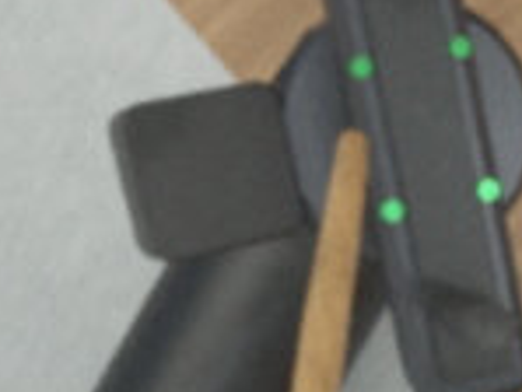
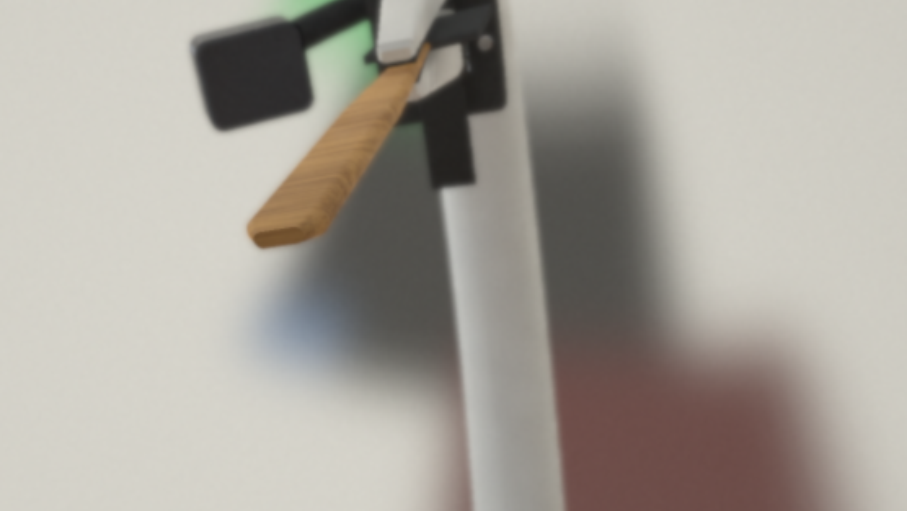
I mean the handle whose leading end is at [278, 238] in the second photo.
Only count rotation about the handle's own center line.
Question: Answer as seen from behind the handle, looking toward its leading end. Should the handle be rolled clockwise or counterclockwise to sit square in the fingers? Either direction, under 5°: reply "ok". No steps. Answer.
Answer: ok
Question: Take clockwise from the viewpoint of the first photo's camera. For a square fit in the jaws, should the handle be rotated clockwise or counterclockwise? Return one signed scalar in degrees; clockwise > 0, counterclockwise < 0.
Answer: -4
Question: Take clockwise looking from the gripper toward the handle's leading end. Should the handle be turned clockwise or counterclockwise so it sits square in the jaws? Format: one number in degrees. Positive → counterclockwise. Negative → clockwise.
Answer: 4
